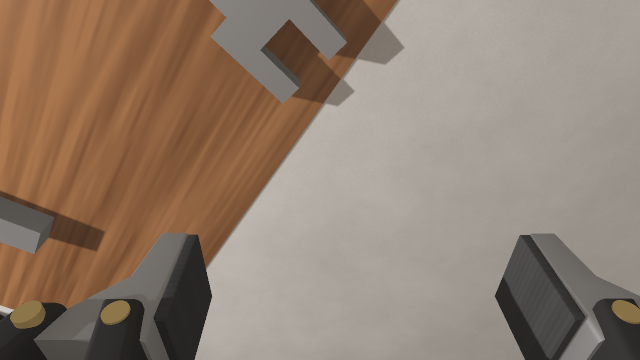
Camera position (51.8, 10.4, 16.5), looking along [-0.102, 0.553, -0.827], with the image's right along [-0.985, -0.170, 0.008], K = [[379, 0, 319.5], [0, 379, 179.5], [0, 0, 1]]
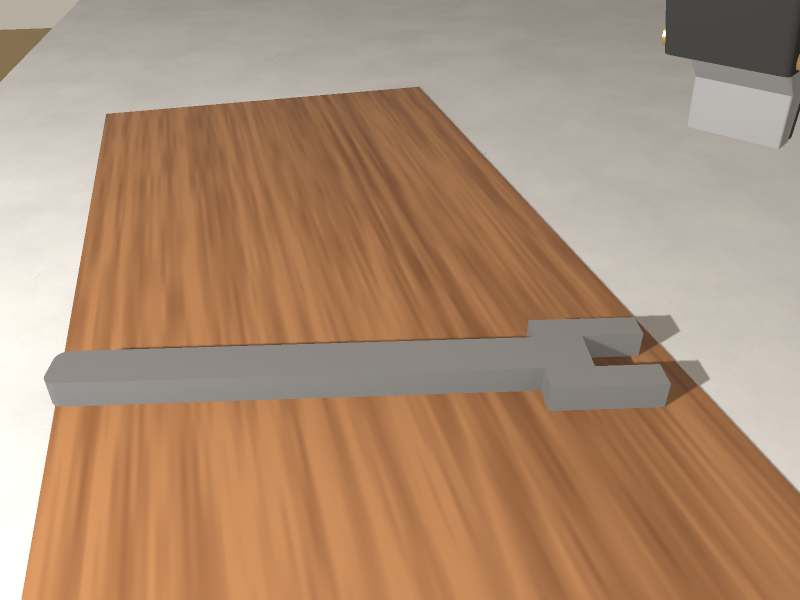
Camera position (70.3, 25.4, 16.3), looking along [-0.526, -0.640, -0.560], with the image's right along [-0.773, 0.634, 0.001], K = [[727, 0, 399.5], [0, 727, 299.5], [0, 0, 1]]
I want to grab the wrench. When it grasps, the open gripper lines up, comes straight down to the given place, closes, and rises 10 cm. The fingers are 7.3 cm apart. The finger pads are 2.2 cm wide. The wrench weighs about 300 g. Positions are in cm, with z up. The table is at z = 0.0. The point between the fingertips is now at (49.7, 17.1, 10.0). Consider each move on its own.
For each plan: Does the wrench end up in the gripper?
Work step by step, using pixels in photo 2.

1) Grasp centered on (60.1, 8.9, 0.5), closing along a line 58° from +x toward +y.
Open fingertips: (317, 308) and (327, 446)
Their height above the table: 0.5 cm
Way in: clear.
The fingers overlap it by 0.5 cm from their tips.
Width at the pads: 1.8 cm
Once gripped, the pads press on it head-on.
Weight: about 300 g
Center of mass: (383, 368), 2.1 cm horizontally from the middle of where it's gripped
The pads can hold that.
Answer: Yes

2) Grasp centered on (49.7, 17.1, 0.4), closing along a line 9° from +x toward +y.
Open fingertips: (662, 422) and (747, 320)
Their height above the table: 0.4 cm
Way in: clear.
The fingers overlap it by 0.6 cm from their tips.
They only catch its edge, so the first finger pushes it aside.
Answer: No

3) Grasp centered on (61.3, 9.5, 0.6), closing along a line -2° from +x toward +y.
Open fingertips: (196, 441) and (392, 351)
Their height above the table: 0.6 cm
Way in: a finger hits the wrench at (415, 355).
Answer: No

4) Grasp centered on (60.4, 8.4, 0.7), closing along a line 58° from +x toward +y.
Open fingertips: (305, 301) and (311, 436)
Their height above the table: 0.7 cm
Way in: clear.
The fingers overlap it by 0.3 cm from their tips.
Width at the pads: 1.8 cm
Once gripped, the pads press on it head-on.
Weight: about 300 g
Center of mass: (383, 368), 2.5 cm horizontally from the middle of where it's gripped
The pads can hold that.
Answer: Yes

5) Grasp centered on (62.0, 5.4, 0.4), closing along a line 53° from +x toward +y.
Open fingertips: (239, 290) and (205, 416)
Their height above the table: 0.4 cm
Way in: clear.
The fingers overlap it by 0.6 cm from their tips.
Width at the pads: 1.9 cm
Once gripped, the pads press on it head-on.
Weight: about 300 g
Center of mass: (383, 368), 5.7 cm horizontally from the middle of where it's gripped
The pads can hold that.
Answer: Yes

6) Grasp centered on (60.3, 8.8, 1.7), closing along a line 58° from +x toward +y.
Open fingertips: (311, 284) and (319, 419)
Their height above the table: 1.7 cm
Way in: clear.
Between the pads: nothing. They close 0.7 cm short of it.
Answer: No

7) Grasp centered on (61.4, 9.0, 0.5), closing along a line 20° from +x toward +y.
Open fingertips: (215, 456) and (353, 329)
Their height above the table: 0.5 cm
Way in: clear.
The fingers overlap it by 0.5 cm from their tips.
Width at the pads: 3.5 cm
Once gripped, the pads press on it head-on.
Weight: about 300 g
Center of mass: (383, 368), 2.4 cm horizontally from the middle of where it's gripped
The pads can hold that.
Answer: Yes

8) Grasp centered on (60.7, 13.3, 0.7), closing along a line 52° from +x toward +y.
Open fingertips: (388, 368) and (391, 551)
Their height above the table: 0.7 cm
Way in: a finger hits the wrench at (419, 362).
Answer: No
